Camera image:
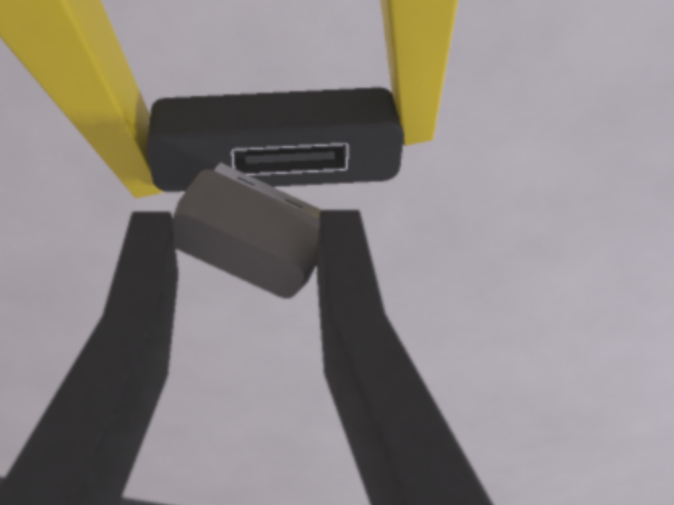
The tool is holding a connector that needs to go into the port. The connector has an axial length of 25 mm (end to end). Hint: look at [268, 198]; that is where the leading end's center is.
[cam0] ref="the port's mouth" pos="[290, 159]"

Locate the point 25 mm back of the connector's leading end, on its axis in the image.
[235, 255]

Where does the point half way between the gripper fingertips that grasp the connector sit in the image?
[246, 244]

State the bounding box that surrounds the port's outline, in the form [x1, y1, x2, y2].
[233, 144, 347, 174]

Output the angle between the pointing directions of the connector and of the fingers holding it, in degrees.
19 degrees

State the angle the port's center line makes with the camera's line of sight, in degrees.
37 degrees

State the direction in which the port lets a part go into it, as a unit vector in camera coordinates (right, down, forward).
[-0.05, -0.70, 0.72]

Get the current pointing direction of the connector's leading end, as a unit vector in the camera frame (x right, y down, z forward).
[0.26, -0.52, 0.82]

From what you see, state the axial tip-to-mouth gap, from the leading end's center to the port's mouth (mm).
13.3 mm

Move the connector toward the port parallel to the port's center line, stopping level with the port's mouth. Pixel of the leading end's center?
[265, 162]

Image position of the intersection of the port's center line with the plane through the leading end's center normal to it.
[294, 195]

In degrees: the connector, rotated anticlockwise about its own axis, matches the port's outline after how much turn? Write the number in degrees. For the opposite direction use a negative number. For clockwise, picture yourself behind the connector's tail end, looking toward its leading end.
20

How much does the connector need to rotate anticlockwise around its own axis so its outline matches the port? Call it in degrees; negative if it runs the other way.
20

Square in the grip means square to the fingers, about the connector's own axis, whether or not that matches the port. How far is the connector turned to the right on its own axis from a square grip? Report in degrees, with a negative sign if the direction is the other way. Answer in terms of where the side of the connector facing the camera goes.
20

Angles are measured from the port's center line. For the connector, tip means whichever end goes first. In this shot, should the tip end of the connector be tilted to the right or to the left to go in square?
It should be tilted to the left.

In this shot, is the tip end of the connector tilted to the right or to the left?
It's tilted to the right.

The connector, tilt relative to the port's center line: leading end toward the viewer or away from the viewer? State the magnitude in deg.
away, 14 degrees

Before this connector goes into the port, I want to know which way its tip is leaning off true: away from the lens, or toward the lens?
Away from the lens

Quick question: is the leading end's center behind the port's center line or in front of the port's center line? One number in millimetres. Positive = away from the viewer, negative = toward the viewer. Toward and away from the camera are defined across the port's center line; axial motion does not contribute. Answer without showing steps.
0.2
